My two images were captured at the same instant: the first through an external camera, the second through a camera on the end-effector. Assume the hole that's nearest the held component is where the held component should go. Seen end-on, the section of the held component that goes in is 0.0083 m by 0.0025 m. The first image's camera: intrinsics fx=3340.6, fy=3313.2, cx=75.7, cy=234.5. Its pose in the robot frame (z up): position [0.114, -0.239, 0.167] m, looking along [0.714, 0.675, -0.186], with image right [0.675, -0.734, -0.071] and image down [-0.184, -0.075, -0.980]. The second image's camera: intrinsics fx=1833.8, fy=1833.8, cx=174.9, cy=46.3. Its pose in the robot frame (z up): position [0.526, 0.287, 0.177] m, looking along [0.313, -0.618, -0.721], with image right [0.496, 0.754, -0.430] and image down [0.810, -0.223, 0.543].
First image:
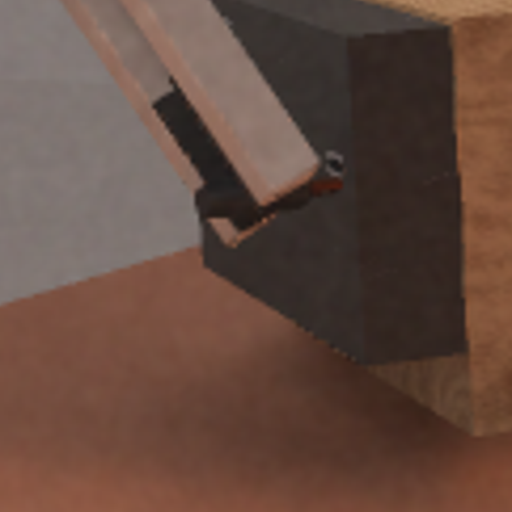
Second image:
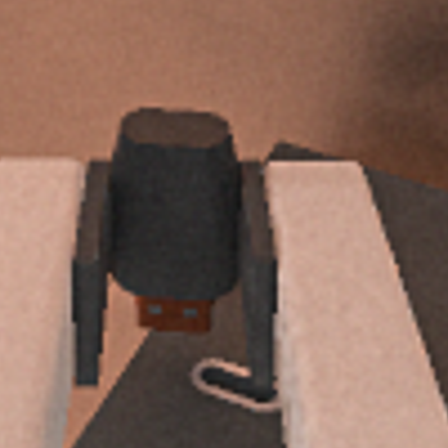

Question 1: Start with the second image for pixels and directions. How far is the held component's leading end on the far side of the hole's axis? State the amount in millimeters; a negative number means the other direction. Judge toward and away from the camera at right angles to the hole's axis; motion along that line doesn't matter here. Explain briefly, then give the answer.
The second image: tip at (174, 324), hole at (238, 384)
The first image: tip at (337, 185), hole at (335, 164)
Let g be the gap along the axis, d the offset away from the second image's camera, and s the offset to the right in the second image
s ≈ -6.8 mm
In the second image it looks 6.0 mm out along the axis: 0.68 g + 0.74 d + 0.02 s = 6.0
In the first image it looks 0.1 mm out along the axis: 0.95 g - 0.07 d + 0.29 s = 0.1
Solving: g = 2.6 mm, d = 5.9 mm
Answer: 5.9
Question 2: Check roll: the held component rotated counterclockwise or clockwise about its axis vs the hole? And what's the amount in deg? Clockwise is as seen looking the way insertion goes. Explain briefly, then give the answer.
Across its tip, its midline runs from (136, 321) to (212, 327)
Matched to the hole, that would run from (140, 312) to (209, 336)
So it's rolled about 19° counterclockwise
Answer: counterclockwise, 19°
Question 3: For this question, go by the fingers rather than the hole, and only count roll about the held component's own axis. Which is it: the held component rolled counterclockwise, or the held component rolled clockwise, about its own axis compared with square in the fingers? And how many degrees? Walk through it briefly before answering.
Across its tip, its midline runs from (136, 321) to (212, 327)
Square in the fingers, that would run from (136, 324) to (213, 324)
So it's rolled about 6° clockwise
Answer: clockwise, 6°
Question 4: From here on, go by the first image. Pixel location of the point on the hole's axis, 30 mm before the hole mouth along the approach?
(188, 181)
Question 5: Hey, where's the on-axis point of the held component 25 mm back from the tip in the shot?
(213, 199)
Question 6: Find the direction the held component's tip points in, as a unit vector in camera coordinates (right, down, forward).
[0.97, -0.11, 0.22]
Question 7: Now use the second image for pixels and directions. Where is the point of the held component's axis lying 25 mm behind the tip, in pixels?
(174, 144)
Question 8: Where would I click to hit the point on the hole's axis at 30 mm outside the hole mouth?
(245, 166)
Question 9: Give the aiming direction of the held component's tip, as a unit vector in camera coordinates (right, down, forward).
[0.00, 0.80, 0.60]
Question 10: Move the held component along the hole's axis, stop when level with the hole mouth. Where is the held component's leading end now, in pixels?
(174, 342)
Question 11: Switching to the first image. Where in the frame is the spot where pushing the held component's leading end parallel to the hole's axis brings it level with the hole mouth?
(350, 184)
